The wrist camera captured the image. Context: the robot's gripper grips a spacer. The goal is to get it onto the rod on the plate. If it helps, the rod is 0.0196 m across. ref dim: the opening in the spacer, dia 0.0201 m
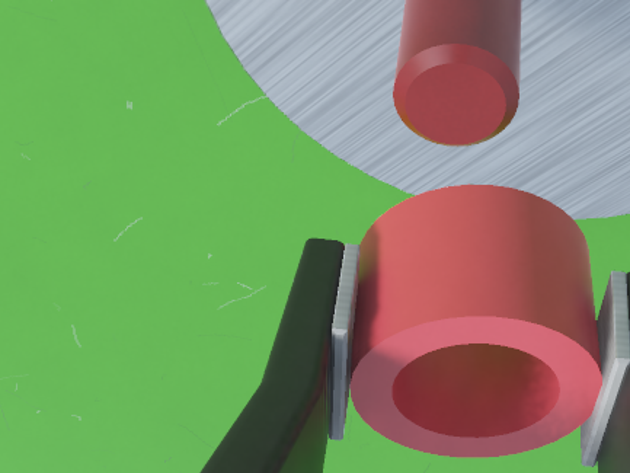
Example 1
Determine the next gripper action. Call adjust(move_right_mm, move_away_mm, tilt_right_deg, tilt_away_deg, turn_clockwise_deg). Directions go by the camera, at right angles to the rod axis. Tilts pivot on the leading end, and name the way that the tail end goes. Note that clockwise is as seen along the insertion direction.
adjust(-4.0, 4.5, -4, -4, 0)
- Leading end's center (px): (472,264)
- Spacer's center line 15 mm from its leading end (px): (474,357)
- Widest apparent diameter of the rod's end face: 101 px
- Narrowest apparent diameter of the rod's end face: 81 px
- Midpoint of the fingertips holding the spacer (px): (475,314)
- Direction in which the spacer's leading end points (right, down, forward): [0.03, -0.81, 0.59]
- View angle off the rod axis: 38°
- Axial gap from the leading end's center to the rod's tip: 38 mm
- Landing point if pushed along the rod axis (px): (482,83)
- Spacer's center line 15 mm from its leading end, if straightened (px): (467,352)
